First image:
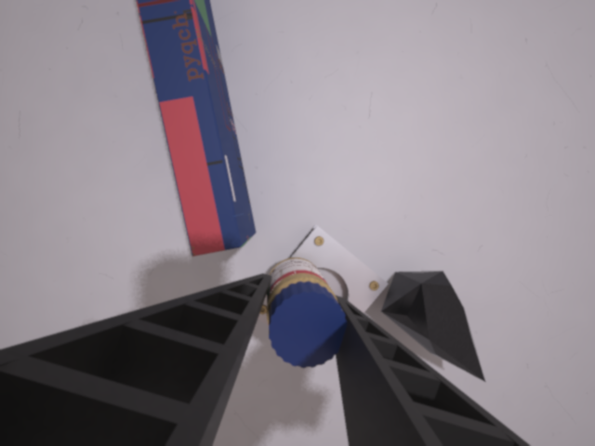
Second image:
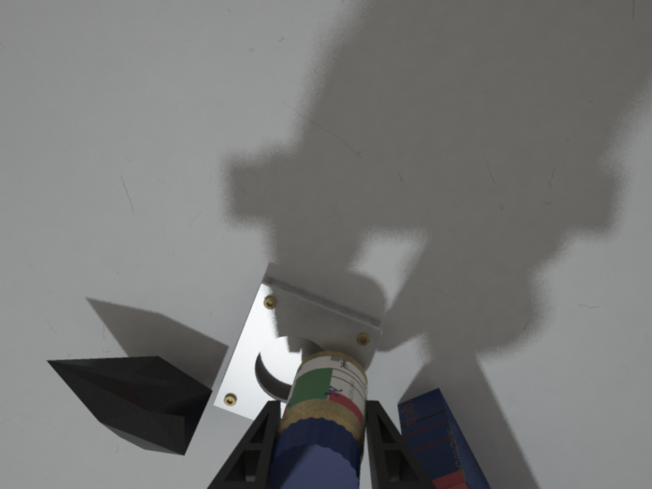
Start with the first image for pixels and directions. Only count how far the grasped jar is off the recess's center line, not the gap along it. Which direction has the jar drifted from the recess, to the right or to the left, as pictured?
It has drifted to the left.
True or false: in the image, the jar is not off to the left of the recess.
False
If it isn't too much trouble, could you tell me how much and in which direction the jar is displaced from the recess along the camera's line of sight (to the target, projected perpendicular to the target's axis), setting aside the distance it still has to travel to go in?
10.1 mm toward the camera
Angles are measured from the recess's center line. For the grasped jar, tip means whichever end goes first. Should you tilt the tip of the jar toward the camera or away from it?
away
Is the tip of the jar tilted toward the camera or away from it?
toward
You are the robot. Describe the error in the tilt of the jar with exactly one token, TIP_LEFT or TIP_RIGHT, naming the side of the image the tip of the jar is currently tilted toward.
TIP_LEFT
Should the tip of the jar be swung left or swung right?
It should be swung right.
